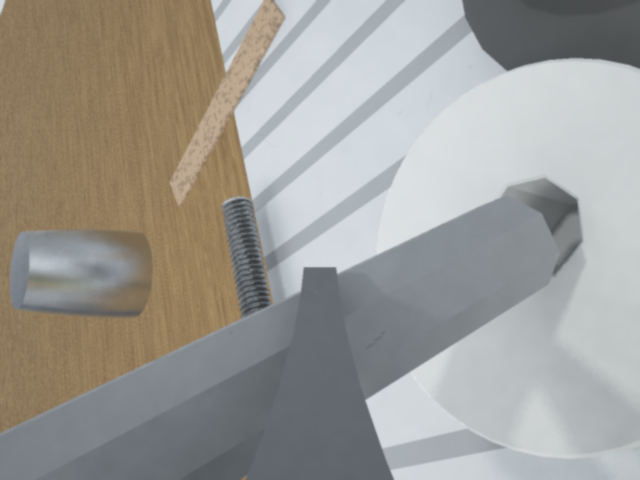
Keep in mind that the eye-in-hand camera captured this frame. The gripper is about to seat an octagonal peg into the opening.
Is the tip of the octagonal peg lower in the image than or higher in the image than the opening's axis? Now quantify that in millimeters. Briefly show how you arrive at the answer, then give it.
Tip at (512, 243), opening at (529, 228)
Gap along the axis ≈ 11.6 mm
Pushed straight in, it lands at (537, 247)
Its miss has a component of 17.7 px down in the image
Scale that way ≈ 4.21 px/mm
Offset = 17.7 / 4.21 = 4.2 mm
=> Lower, 4.2 mm
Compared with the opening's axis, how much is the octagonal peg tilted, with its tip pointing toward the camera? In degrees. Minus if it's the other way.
8
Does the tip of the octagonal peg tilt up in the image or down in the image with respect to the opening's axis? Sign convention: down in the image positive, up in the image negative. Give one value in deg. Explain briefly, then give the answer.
Tip at (512, 243)
50 mm back along its center line: (331, 342)
If it were straight, that would be at (354, 219)
The difference has a component of 132.1 px down in the image
At about 5.89 px/mm, that's 132.1 / 5.89 = 22.4 mm
Its rear end leans asin(22.4 / 50) = 27° that way, so its tip points up in the image
=> -27
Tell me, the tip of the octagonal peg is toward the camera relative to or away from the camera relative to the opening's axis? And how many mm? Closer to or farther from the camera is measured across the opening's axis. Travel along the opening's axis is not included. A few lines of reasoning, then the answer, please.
Tip at (512, 243), opening at (529, 228)
Gap along the axis ≈ 11.6 mm
Pushed straight in, it lands at (537, 247)
Its miss has a component of 11.9 px toward the camera
Scale that way ≈ 4.03 px/mm
Offset = 11.9 / 4.03 = 3.0 mm
=> Toward, 3.0 mm
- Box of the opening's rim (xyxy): [485, 178, 580, 277]
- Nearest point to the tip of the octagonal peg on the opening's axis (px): (504, 223)
